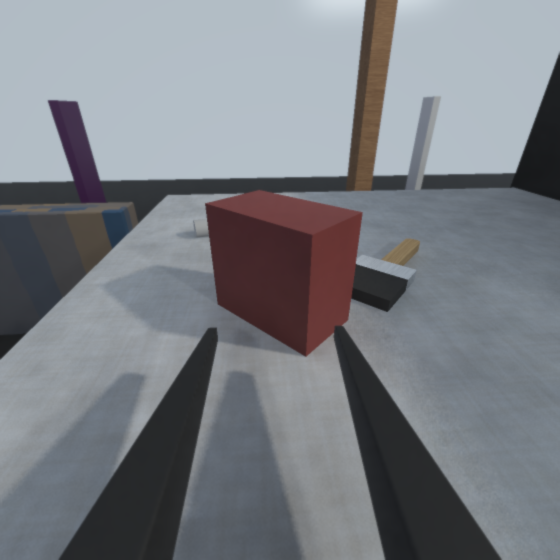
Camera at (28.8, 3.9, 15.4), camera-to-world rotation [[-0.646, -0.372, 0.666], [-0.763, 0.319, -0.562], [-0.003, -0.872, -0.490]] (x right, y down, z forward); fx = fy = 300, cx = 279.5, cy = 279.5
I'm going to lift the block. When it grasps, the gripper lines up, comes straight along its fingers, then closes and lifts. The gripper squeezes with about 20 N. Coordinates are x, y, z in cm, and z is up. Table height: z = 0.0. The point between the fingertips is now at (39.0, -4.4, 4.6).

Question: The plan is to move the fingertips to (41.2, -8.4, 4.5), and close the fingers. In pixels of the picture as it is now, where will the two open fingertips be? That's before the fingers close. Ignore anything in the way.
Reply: (254, 293) and (349, 292)

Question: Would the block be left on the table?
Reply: Yes

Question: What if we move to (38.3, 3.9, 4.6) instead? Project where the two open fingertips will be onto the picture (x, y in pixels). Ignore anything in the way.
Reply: (38, 430) and (207, 427)

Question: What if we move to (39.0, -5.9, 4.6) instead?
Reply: (240, 322) and (351, 320)
